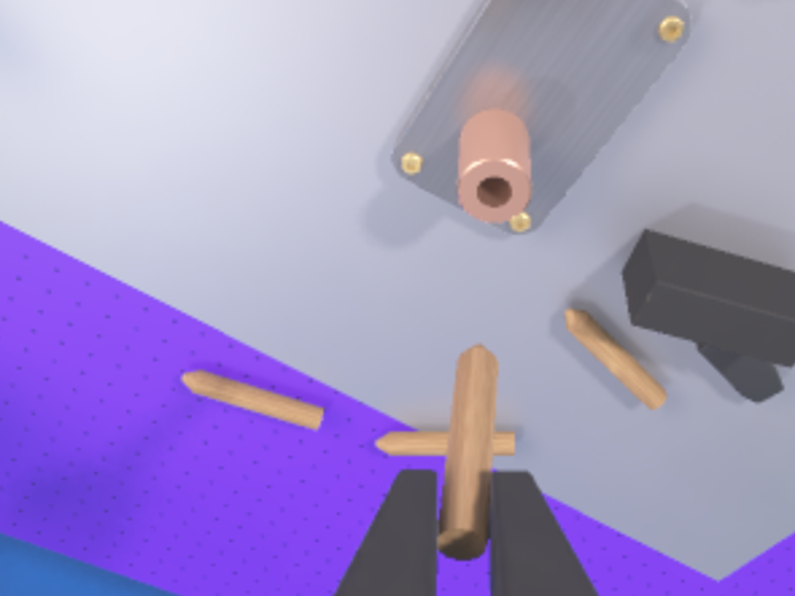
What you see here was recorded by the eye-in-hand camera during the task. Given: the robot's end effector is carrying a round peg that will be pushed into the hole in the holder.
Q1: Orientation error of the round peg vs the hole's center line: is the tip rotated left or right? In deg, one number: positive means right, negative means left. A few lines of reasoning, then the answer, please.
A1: Tip at (479, 347)
30 mm back along its center line: (468, 471)
If it were straight, that would be at (476, 473)
The difference has a component of 8.6 px left
At about 6.35 px/mm, that's 8.6 / 6.35 = 1.4 mm
Its rear end leans asin(1.4 / 30) = 3° that way, so its tip points right
So: 3
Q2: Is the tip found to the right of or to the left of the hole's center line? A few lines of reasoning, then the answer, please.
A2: Tip at (479, 347), hole at (494, 192)
Gap along the axis ≈ 49.7 mm
Pushed straight in, it lands at (482, 202)
Its miss has a component of 12.1 px left
Scale that way ≈ 4.47 px/mm
Offset = 12.1 / 4.47 = 2.7 mm
So: Left
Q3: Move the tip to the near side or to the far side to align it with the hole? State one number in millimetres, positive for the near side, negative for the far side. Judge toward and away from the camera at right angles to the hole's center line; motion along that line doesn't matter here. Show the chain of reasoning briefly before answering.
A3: Tip at (479, 347), hole at (494, 192)
Gap along the axis ≈ 49.7 mm
Pushed straight in, it lands at (482, 202)
Its miss has a component of 10.5 px to the far side
Scale that way ≈ 3.83 px/mm
Offset = 10.5 / 3.83 = 2.7 mm
So: 2.7
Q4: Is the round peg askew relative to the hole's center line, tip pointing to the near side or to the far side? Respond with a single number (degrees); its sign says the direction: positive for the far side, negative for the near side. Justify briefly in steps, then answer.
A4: If it were straight, the round peg would be seen about 41° from end-on
It's seen about 41° from end-on
Its rear end leans 41 - 41 = 0°
So: 0
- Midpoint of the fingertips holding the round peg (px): (463, 494)
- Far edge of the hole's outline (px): (494, 207)
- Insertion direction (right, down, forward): [0.05, -0.63, 0.78]
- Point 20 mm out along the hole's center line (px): (494, 243)
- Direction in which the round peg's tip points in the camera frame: [0.09, -0.62, 0.78]
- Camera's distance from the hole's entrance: 20.8 cm
